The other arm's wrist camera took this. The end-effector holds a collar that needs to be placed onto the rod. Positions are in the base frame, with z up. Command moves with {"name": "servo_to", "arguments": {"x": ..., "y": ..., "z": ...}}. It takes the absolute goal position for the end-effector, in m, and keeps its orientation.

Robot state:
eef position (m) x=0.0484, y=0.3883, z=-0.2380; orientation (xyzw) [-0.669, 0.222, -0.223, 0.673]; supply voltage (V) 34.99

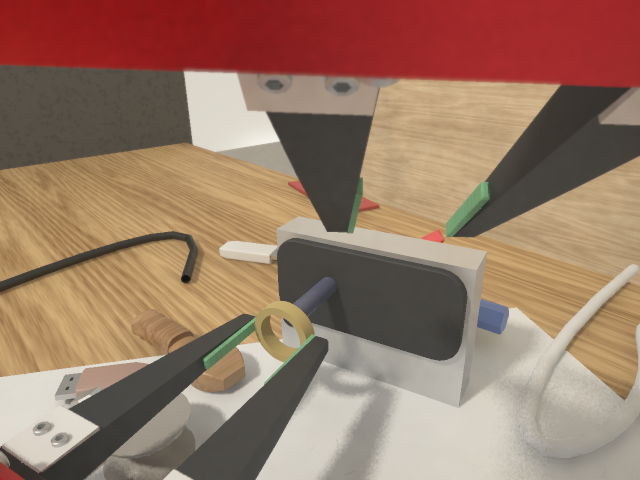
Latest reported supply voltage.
34.99 V
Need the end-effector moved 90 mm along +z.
{"name": "servo_to", "arguments": {"x": 0.0484, "y": 0.3883, "z": -0.1480}}
